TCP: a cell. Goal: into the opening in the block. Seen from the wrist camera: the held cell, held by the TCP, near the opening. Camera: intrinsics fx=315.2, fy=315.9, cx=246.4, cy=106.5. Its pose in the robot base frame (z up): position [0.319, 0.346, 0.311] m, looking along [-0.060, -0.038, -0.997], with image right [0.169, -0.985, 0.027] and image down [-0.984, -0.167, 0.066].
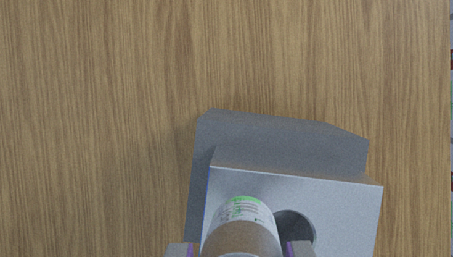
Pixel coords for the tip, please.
[243, 228]
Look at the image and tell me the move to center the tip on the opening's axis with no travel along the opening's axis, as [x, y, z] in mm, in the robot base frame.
[-13.3, -24.1, 0.0]
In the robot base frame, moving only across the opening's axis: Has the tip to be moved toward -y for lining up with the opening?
yes
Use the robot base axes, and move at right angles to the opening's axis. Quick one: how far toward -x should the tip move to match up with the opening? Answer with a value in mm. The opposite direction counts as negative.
+13
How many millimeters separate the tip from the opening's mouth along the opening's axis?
25 mm
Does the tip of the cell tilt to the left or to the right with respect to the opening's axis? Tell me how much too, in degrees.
1.3° right
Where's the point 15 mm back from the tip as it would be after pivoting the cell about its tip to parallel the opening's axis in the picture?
[243, 247]
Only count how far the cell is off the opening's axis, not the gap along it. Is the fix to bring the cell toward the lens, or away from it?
Away from the lens, 21 mm.
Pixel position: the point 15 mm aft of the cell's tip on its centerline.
[242, 244]
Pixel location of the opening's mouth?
[286, 239]
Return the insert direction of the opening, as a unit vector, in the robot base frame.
[0.00, 0.00, -1.00]
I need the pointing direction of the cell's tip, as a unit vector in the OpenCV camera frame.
[0.01, 0.00, 1.00]
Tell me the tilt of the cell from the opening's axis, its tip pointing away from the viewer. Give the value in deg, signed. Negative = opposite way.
+4.3
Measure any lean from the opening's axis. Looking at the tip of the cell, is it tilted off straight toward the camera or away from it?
Away
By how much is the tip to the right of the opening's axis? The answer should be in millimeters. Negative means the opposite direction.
-18
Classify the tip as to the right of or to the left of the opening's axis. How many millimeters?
18 mm left
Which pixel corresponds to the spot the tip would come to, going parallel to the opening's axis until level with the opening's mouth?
[242, 204]
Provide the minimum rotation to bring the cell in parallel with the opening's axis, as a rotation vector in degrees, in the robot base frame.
[3, -4, 0]
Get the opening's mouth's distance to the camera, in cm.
16.6 cm
